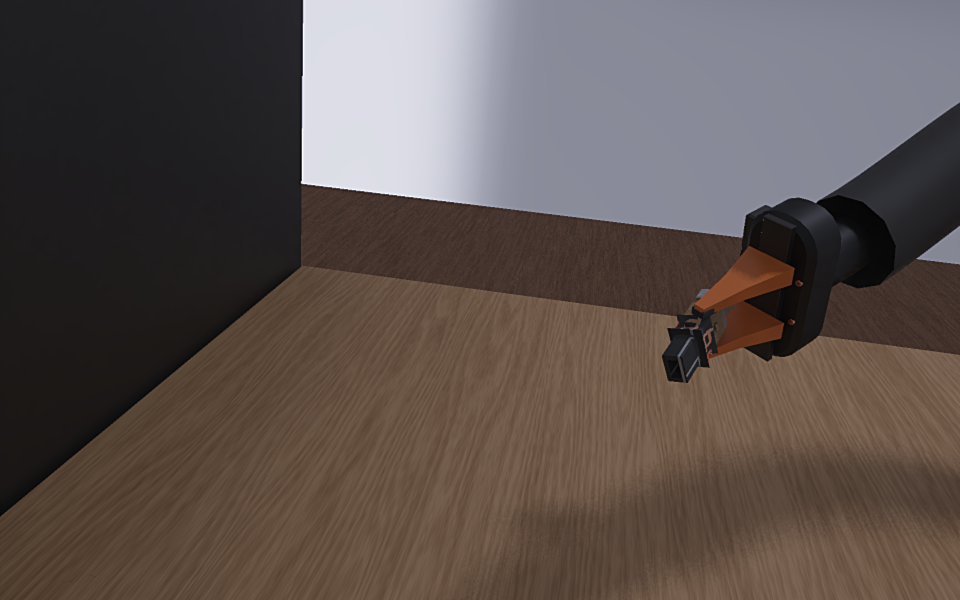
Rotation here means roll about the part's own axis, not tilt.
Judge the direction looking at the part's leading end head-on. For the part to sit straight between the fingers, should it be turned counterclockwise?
No

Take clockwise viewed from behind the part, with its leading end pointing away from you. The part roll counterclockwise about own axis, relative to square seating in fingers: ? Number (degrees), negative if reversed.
-17
